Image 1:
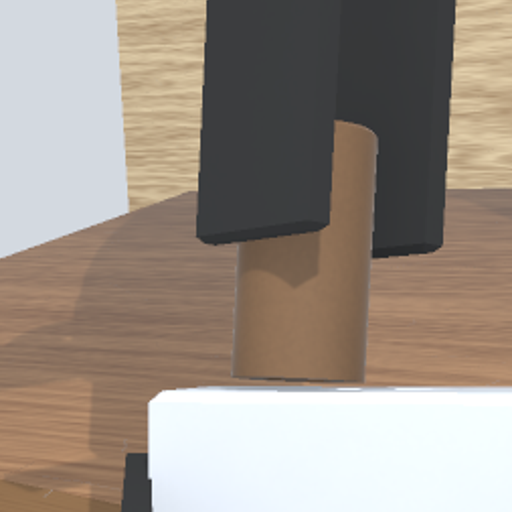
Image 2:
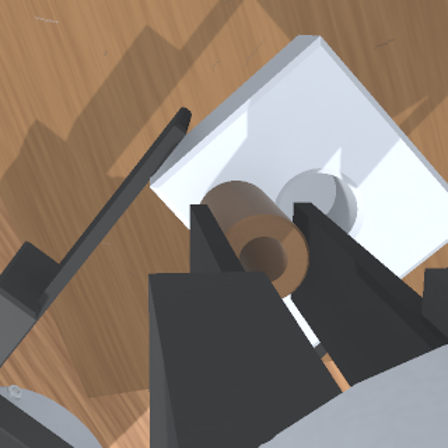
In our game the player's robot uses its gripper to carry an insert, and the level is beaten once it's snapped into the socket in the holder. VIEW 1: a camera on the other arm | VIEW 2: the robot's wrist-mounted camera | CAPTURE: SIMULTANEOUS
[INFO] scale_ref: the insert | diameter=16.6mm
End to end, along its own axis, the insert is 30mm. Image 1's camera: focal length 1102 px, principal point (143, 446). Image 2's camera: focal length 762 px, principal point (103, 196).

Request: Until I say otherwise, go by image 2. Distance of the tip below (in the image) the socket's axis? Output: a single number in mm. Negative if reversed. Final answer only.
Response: +1.2
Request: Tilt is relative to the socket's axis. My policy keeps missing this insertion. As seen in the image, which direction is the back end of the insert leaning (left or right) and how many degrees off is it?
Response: Right, 3.1 degrees
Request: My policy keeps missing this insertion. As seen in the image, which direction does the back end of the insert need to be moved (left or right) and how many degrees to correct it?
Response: Left, 3.1 degrees
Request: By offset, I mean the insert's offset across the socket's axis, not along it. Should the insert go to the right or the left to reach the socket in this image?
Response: The right
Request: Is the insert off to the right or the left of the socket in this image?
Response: The left
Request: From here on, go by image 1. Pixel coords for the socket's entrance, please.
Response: (388, 389)
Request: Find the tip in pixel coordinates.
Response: (297, 380)
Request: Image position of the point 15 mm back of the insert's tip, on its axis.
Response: (303, 258)
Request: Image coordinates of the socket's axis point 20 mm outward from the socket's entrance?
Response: (390, 239)
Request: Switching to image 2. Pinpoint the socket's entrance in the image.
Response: (319, 212)
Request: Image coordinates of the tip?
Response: (234, 218)
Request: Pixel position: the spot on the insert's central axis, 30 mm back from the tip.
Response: (263, 260)
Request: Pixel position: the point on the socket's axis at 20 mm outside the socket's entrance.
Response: (342, 237)
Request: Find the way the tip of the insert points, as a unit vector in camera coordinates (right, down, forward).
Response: [0.00, -0.22, 0.98]
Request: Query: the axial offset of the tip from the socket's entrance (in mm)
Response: 1.3 mm
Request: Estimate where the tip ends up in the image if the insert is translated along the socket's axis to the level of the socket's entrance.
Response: (234, 216)
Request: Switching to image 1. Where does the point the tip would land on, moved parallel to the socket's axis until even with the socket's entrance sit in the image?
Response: (297, 390)
